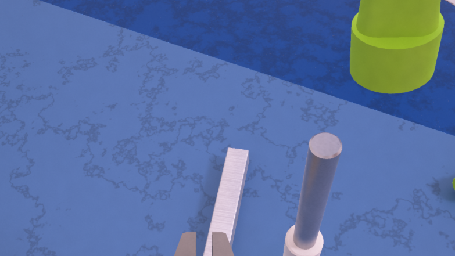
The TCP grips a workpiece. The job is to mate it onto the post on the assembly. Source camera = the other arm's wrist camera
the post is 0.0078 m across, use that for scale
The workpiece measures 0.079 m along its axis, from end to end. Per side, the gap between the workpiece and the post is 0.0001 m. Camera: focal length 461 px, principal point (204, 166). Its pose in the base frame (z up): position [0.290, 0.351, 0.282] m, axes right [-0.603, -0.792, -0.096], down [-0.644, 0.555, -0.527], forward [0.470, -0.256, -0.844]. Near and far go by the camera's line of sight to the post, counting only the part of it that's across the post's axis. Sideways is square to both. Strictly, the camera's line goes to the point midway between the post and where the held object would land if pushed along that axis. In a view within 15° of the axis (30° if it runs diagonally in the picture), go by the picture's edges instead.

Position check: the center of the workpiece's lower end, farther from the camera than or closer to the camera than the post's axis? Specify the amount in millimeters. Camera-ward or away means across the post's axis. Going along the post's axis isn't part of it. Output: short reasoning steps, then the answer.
Bottom at (390, 68), post at (325, 144)
Gap along the axis ≈ 23.7 mm
Pushed straight on, it lands at (366, 138)
Its miss has a component of 15.1 px farther from the camera
Scale that way ≈ 3.41 px/mm
Offset = 15.1 / 3.41 = 4.4 mm
Final answer: 4.4 mm farther
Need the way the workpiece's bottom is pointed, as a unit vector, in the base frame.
[-0.18, 0.00, -0.98]
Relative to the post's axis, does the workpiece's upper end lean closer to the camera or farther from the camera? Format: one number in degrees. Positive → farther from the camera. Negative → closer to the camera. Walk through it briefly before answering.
If it were straight, the workpiece would be seen about 46° from end-on
It's seen about 51° from end-on
Its upper end leans 51 - 46 = 5° farther from the camera, so its bottom points closer to the camera
Final answer: 5
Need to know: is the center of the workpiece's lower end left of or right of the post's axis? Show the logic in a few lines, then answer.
Bottom at (390, 68), post at (325, 144)
Gap along the axis ≈ 23.7 mm
Pushed straight on, it lands at (366, 138)
Its miss has a component of 37.4 px right
Scale that way ≈ 4.36 px/mm
Offset = 37.4 / 4.36 = 8.6 mm
Final answer: Right
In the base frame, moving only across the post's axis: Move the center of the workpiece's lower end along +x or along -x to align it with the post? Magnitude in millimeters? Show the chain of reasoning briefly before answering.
Move right ≈ -8.6 mm, along [-0.86, -0.52, 0.00]
Move farther from the camera ≈ -4.4 mm, along [0.52, -0.86, 0.00]
x: -8.6 × -0.86 + -4.4 × 0.52 = 5.1 mm
Final answer: 5.1 mm +x
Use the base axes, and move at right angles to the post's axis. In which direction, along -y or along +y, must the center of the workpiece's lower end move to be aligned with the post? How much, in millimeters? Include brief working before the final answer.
Move right ≈ -8.6 mm, along [-0.86, -0.52, 0.00]
Move farther from the camera ≈ -4.4 mm, along [0.52, -0.86, 0.00]
y: -8.6 × -0.52 + -4.4 × -0.86 = 8.3 mm
Final answer: 8.3 mm +y
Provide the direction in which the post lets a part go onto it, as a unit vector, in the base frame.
[0.00, 0.00, -1.00]
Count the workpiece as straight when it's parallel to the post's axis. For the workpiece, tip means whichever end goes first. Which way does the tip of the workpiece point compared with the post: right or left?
Right
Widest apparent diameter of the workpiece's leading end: 84 px
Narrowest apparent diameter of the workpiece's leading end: 50 px
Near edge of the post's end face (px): (322, 155)
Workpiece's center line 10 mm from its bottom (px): (396, 23)
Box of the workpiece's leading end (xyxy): [349, 44, 433, 94]
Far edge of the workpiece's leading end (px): (397, 44)
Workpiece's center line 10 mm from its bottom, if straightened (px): (404, 28)
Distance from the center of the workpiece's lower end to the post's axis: 9.7 mm
